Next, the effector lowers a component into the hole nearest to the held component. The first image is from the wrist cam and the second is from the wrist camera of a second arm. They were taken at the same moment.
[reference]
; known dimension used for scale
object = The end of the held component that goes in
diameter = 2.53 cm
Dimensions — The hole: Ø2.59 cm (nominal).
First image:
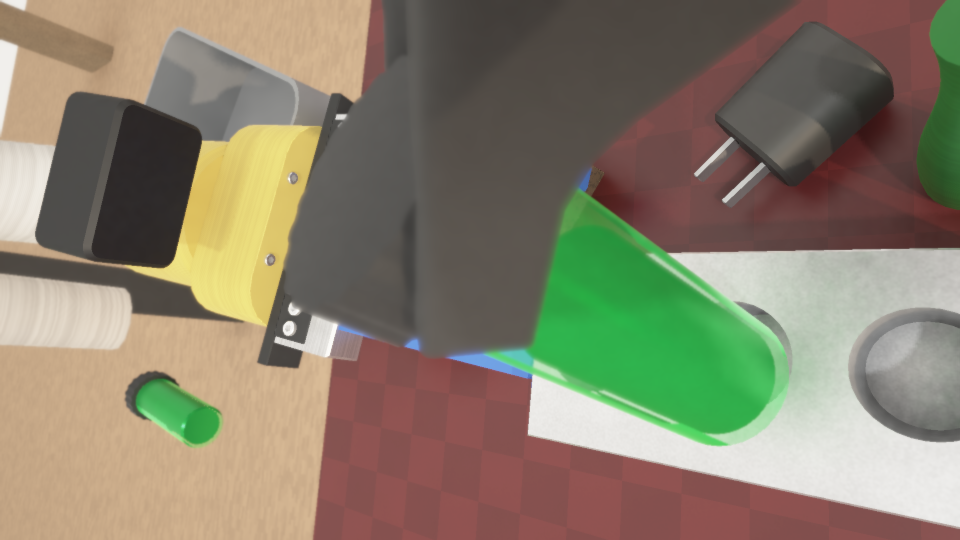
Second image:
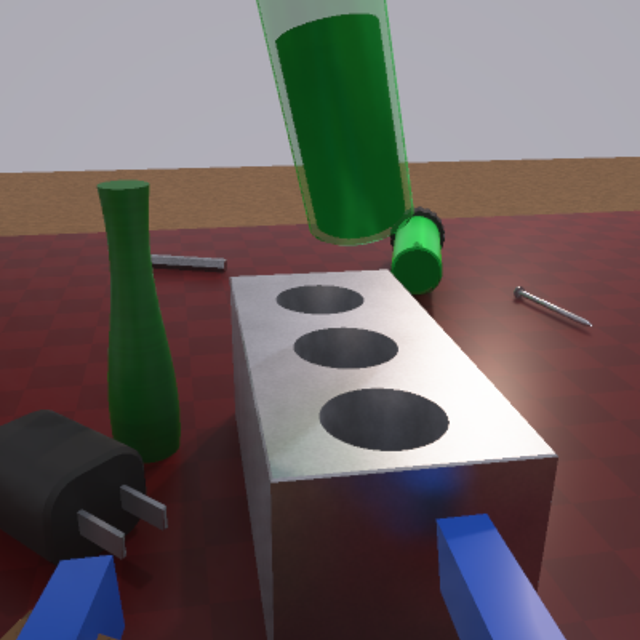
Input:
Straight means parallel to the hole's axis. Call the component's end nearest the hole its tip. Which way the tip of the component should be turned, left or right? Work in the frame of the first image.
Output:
It should be turned to the left.

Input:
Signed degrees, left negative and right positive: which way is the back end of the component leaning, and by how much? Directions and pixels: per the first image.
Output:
-10°

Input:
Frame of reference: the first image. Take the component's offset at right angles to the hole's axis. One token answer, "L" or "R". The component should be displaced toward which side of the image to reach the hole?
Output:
L

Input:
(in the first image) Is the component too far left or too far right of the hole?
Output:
right

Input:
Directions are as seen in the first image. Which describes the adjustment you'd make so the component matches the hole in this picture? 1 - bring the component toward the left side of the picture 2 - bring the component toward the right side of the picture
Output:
1

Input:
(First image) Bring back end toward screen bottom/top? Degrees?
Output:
Toward screen bottom, 16°

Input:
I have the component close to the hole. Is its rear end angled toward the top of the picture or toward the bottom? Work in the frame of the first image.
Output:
Top

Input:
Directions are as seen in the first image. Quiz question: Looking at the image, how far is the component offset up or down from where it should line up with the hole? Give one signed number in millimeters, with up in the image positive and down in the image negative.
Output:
-5.2 mm
